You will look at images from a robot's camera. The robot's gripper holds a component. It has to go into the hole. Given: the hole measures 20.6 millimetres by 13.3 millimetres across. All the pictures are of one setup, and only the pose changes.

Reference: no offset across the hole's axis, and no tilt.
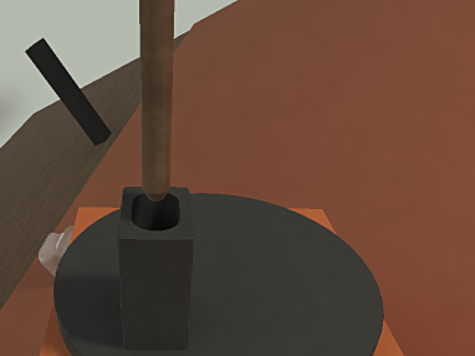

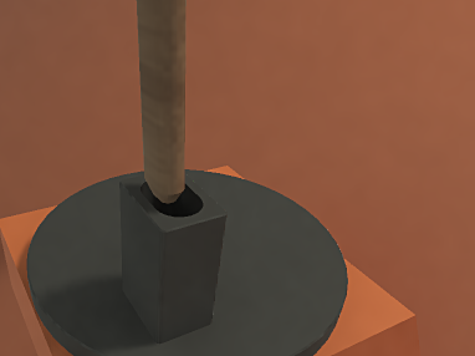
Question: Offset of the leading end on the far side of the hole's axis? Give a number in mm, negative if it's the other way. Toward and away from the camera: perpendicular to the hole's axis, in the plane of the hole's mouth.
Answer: -1.1
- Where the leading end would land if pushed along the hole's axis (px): (164, 197)

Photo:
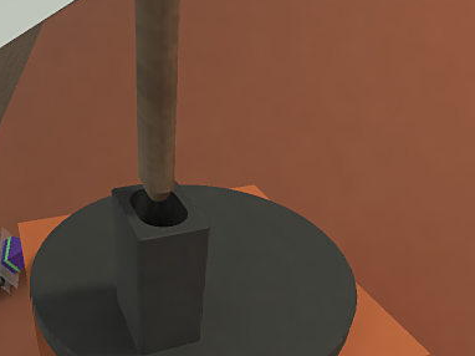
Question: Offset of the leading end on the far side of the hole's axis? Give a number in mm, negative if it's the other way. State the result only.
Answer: 2.3
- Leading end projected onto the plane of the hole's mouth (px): (155, 201)

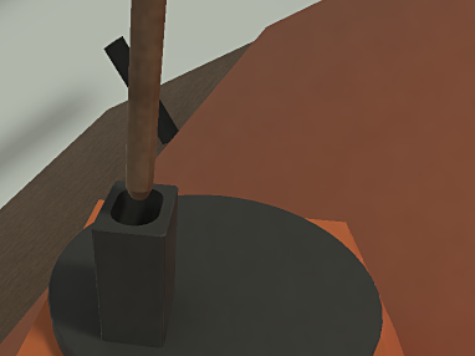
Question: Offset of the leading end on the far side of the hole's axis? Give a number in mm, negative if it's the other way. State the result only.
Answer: -1.3
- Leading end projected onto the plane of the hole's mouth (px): (139, 207)

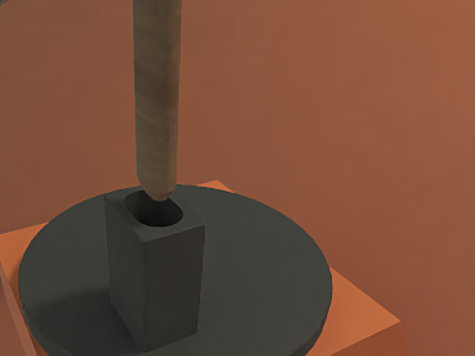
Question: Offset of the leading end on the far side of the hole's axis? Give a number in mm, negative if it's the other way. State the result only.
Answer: -1.8
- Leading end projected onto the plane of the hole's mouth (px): (155, 210)

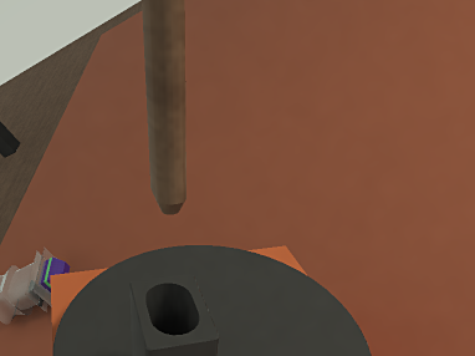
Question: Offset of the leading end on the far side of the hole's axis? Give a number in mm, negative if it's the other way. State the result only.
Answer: 6.3
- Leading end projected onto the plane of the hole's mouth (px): (166, 292)

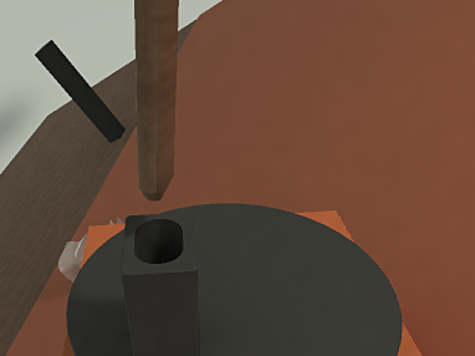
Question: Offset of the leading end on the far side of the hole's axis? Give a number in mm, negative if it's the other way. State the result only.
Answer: 5.8
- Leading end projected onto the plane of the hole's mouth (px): (159, 227)

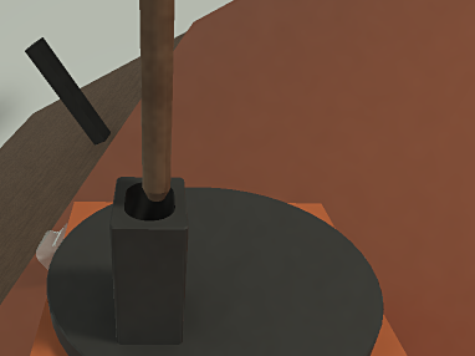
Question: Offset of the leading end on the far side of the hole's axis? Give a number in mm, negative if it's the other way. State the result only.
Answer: 1.2
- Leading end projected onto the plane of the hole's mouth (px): (156, 197)
